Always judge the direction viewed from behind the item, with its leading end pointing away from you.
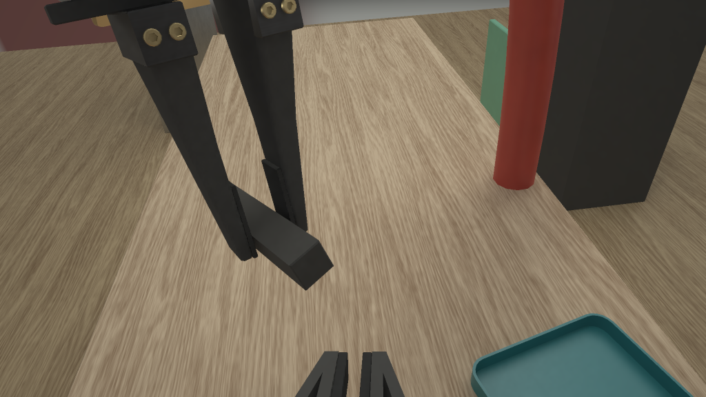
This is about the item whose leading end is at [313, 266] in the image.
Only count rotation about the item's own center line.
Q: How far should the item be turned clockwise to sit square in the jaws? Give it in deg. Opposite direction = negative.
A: -15
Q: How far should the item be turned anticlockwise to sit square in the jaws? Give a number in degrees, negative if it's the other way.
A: 15
